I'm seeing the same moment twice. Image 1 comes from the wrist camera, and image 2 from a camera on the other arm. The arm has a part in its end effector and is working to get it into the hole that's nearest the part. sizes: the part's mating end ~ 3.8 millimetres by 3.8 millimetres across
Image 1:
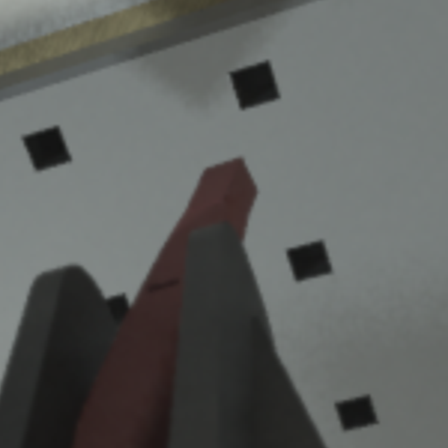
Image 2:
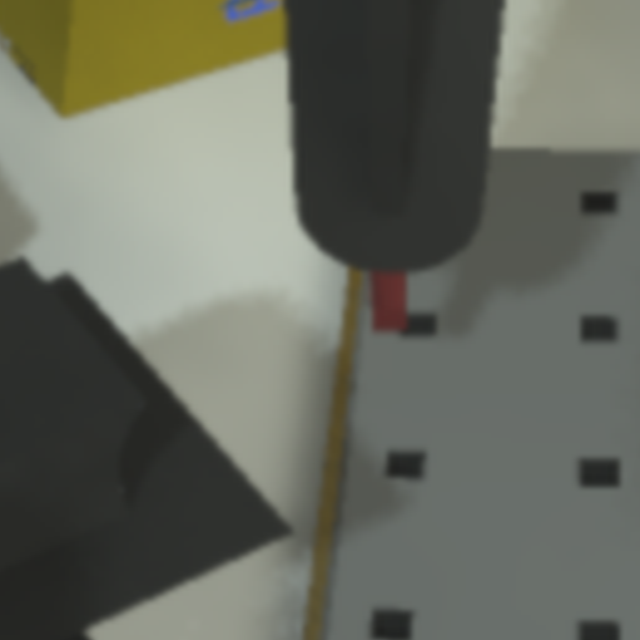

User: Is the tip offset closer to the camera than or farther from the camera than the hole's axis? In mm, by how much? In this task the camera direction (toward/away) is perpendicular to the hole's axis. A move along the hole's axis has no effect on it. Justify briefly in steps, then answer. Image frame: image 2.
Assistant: Image 2: tip at (389, 318), hole at (405, 464)
Image 1: tip at (232, 178), hole at (255, 85)
Let g be the gap along the axis, d the offset away from image 2's camera, and s the offset to the right in image 2
s ≈ -1.4 mm
In image 2 it looks 16.4 mm out along the axis: 0.67 g + 0.74 d = 16.4
In image 1 it looks -2.0 mm across the axis (right is positive): 0.93 d + 0.37 s = -2.0
Solving: g = 26.2 mm, d = -1.6 mm
So: Closer, 1.6 mm
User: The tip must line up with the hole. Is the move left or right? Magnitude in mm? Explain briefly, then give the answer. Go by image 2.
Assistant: Tip at (389, 318), hole at (405, 464)
Gap along the axis ≈ 26.2 mm
Pushed straight in, it lands at (393, 474)
Its miss has a component of 12.0 px left
Scale that way ≈ 8.43 px/mm
Offset = 12.0 / 8.43 = 1.4 mm
So: Right, 1.4 mm
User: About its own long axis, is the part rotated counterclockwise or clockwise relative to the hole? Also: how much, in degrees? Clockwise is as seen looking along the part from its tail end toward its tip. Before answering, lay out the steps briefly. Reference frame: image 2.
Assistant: Across its tip, its midline runs from (371, 319) to (406, 317)
Matched to the hole, that would run from (371, 317) to (406, 318)
So it's rolled about 7° counterclockwise
So: Counterclockwise, 7 degrees
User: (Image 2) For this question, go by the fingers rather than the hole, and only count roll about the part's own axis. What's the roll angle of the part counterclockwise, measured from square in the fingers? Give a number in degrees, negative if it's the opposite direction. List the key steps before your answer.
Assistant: Across its tip, its midline runs from (371, 319) to (406, 317)
Square in the fingers, that would run from (371, 317) to (406, 318)
So it's rolled about 7° counterclockwise
So: 7
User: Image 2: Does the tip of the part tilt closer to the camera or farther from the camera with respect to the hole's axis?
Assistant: Farther
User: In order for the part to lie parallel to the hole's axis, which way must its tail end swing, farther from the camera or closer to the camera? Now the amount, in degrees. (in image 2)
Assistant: Farther, 11 degrees
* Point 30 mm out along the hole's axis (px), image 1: (254, 203)
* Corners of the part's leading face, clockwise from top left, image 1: (205, 167), (242, 154), (259, 190), (222, 202)
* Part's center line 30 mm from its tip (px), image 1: (151, 367)
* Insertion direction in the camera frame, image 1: [0.09, -0.55, 0.83]
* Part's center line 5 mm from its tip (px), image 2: (388, 292)
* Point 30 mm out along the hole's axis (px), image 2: (401, 283)
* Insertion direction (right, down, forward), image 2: [0.15, 0.69, 0.71]
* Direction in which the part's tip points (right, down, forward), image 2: [0.17, 0.53, 0.83]
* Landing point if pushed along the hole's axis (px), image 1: (236, 79)
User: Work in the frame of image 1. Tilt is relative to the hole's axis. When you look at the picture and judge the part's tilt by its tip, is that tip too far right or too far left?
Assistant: The tip is too far right.
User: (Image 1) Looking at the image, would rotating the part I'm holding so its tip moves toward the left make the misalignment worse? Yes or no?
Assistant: No
